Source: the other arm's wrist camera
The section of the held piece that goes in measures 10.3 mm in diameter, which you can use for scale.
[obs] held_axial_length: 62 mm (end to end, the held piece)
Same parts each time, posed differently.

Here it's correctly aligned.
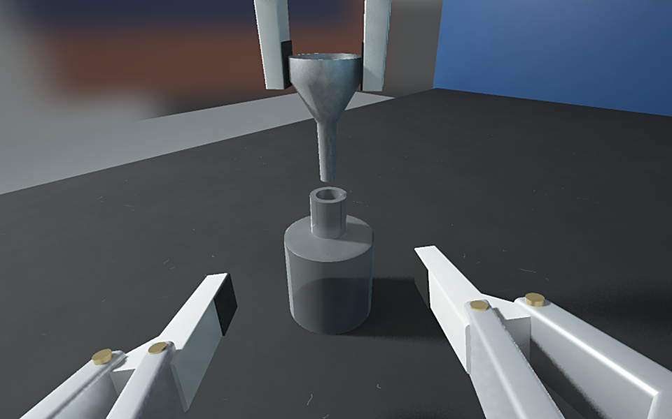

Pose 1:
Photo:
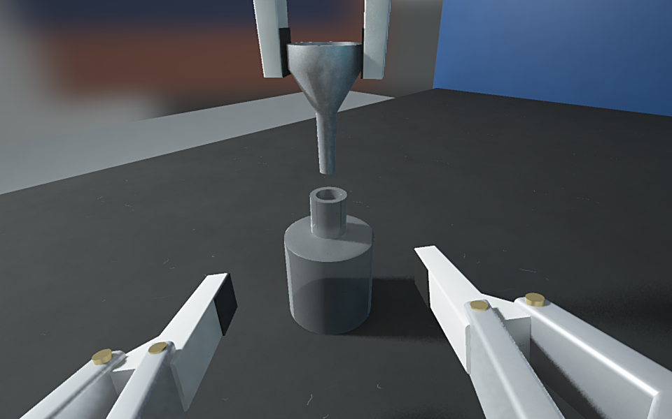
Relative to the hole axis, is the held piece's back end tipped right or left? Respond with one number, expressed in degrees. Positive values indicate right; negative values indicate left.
0
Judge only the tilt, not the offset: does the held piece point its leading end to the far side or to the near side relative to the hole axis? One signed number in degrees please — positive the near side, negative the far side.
0
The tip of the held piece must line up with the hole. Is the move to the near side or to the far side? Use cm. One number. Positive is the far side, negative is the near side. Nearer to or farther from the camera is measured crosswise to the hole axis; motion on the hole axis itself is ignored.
0.2
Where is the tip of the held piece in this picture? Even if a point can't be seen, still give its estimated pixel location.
(327, 171)
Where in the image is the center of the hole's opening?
(328, 194)
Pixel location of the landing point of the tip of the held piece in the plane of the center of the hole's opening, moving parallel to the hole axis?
(328, 196)
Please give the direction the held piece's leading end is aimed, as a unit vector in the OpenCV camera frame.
[0.01, 0.88, 0.47]
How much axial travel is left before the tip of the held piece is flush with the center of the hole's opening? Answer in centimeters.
1.5 cm

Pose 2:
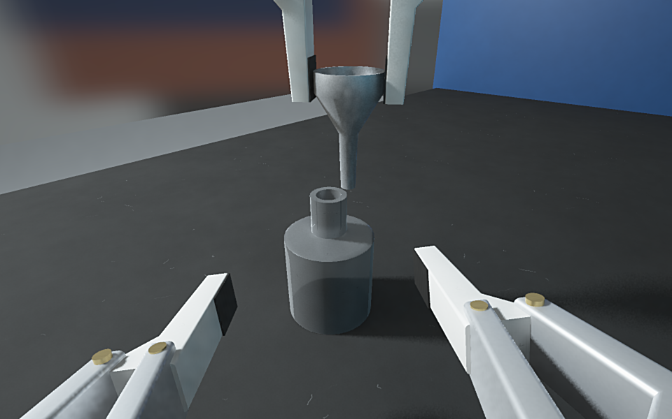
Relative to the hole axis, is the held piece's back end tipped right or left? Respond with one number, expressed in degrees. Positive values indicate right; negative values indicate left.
0
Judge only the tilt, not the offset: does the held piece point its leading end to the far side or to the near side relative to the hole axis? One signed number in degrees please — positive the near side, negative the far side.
-1
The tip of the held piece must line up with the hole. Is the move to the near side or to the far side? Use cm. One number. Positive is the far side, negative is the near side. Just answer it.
-0.5
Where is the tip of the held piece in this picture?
(348, 186)
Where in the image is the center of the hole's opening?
(328, 194)
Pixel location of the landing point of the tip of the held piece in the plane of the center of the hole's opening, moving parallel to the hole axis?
(348, 190)
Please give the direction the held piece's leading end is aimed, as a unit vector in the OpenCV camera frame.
[0.01, 0.88, 0.48]
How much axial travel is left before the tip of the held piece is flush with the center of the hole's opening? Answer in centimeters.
0.3 cm

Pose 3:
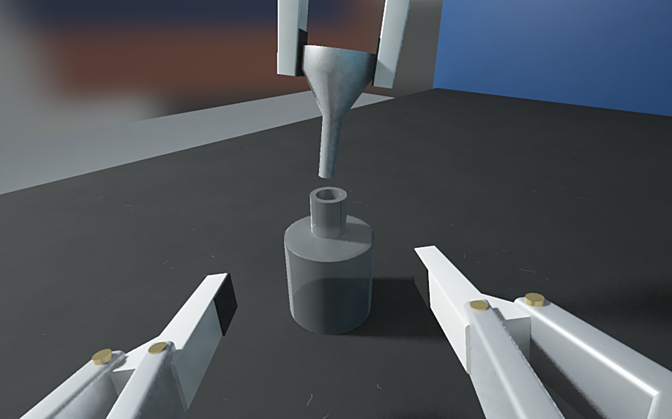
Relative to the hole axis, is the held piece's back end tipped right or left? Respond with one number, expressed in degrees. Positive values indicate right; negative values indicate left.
7
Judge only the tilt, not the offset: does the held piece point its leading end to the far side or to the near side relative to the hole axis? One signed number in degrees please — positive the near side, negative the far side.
6
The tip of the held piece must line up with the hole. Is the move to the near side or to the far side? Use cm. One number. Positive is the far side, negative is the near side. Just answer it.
0.3
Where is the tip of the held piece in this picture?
(326, 176)
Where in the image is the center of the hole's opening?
(328, 194)
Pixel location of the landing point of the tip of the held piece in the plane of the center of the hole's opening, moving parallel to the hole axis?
(326, 196)
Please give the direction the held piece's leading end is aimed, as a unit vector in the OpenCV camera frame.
[-0.11, 0.92, 0.37]
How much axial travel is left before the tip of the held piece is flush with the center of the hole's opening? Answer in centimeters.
1.2 cm

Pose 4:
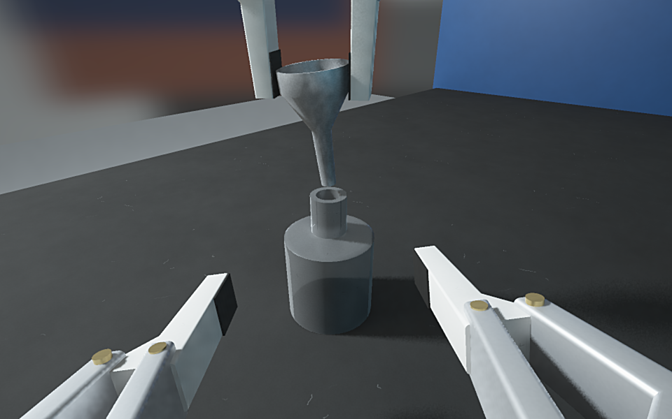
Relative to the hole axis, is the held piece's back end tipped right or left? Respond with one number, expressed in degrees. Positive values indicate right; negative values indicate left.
-6
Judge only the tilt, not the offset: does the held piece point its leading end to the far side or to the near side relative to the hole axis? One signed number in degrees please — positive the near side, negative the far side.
-3
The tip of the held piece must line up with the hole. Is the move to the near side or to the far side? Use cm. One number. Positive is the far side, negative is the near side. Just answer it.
-0.3
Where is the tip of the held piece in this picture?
(328, 183)
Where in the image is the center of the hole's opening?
(328, 194)
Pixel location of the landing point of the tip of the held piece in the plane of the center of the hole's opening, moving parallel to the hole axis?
(329, 192)
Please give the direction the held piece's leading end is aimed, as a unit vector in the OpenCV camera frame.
[0.11, 0.85, 0.51]
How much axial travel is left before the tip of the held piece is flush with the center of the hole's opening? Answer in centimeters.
0.6 cm

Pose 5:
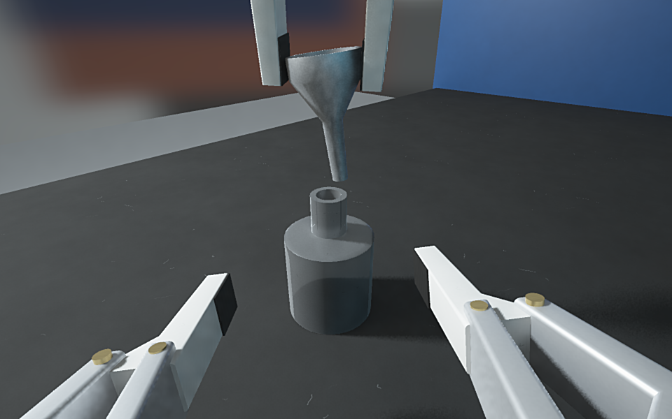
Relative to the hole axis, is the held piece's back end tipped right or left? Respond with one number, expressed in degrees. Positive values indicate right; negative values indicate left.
-7
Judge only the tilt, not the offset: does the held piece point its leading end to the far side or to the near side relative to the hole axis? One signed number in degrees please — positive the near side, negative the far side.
1
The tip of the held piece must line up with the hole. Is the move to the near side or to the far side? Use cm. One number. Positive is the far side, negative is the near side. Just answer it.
0.5
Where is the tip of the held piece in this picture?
(340, 178)
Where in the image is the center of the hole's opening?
(328, 194)
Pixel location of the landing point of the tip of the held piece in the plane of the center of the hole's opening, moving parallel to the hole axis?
(340, 198)
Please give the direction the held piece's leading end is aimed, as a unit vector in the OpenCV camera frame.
[0.13, 0.88, 0.46]
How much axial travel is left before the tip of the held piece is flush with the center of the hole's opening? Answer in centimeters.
1.2 cm

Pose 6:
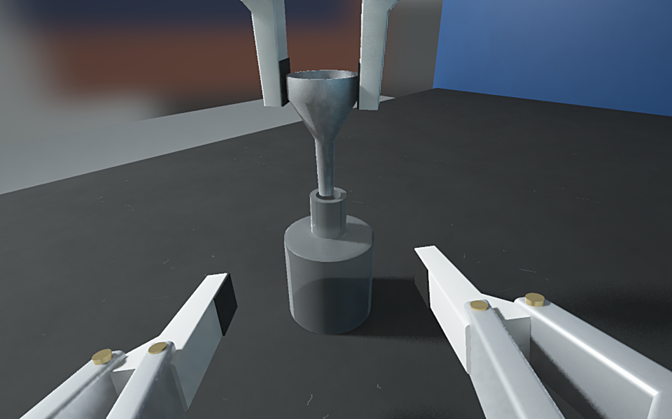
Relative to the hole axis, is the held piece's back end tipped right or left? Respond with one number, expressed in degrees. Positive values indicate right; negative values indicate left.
0
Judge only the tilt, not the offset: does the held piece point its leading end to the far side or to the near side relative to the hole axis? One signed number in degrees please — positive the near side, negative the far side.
0
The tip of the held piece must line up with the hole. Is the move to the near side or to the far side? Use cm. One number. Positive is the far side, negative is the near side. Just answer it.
0.2
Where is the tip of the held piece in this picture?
(326, 193)
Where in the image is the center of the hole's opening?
(328, 194)
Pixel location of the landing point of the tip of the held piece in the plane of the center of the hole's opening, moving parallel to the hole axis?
(326, 195)
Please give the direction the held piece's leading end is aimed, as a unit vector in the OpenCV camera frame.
[0.01, 0.89, 0.46]
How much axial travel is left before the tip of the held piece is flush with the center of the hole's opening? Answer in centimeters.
0.2 cm

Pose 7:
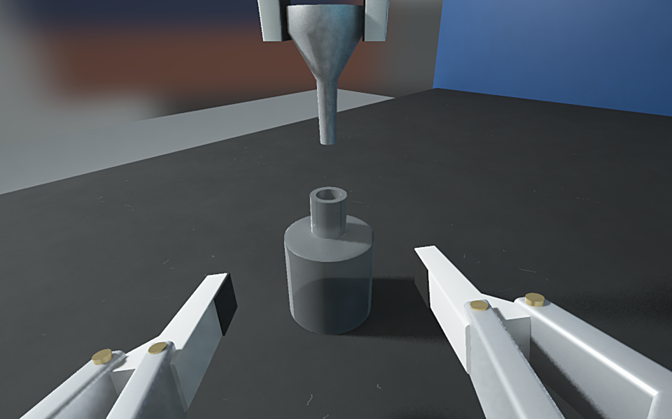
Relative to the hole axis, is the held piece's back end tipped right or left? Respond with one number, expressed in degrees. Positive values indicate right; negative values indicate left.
0
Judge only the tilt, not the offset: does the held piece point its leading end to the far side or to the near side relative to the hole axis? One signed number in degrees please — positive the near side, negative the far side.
0
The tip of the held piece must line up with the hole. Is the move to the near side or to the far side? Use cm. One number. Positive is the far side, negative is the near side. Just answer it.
-0.2
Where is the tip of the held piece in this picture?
(328, 142)
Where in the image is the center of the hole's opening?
(328, 194)
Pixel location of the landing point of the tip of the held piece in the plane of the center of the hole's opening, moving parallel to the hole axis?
(329, 193)
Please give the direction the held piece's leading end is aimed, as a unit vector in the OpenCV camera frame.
[0.01, 0.88, 0.47]
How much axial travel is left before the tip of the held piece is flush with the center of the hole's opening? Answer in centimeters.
3.0 cm
